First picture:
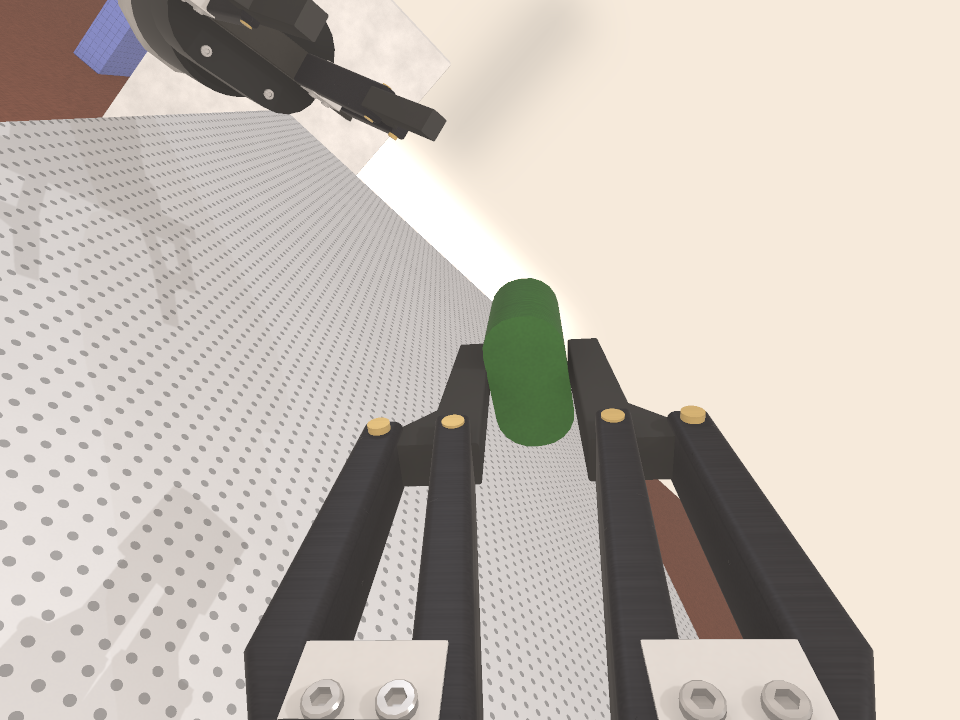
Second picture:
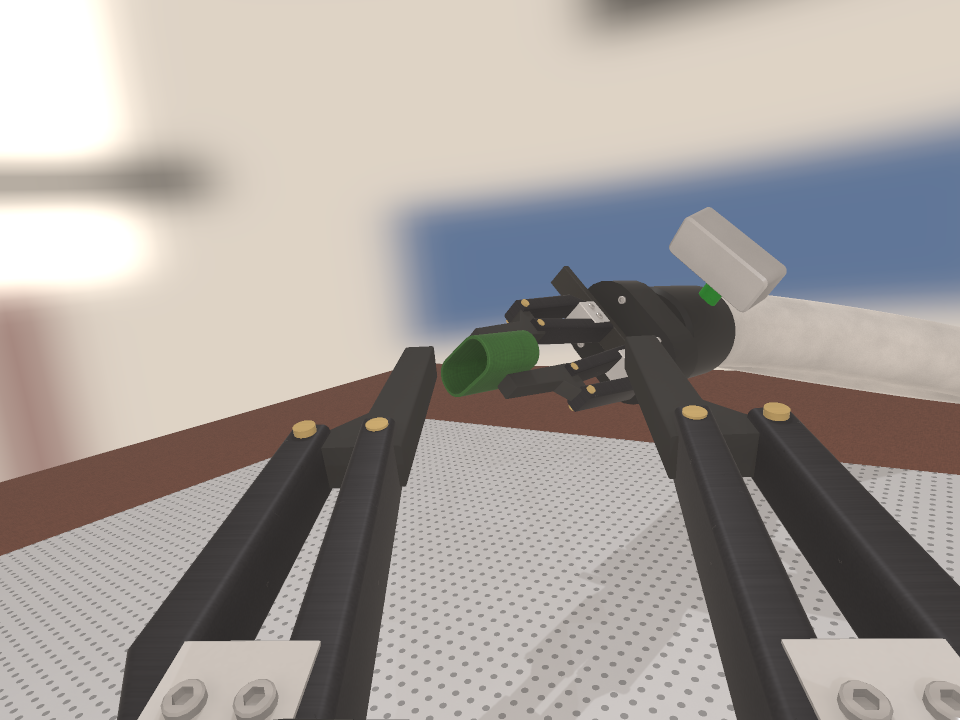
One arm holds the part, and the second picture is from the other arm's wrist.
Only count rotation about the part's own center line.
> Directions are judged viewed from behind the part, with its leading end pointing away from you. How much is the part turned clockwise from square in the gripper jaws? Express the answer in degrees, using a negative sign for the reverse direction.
-7
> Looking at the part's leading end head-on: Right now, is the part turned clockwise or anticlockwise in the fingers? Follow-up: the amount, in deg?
Clockwise, 7°
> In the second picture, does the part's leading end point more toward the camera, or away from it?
Toward
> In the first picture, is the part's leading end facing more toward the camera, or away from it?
Away
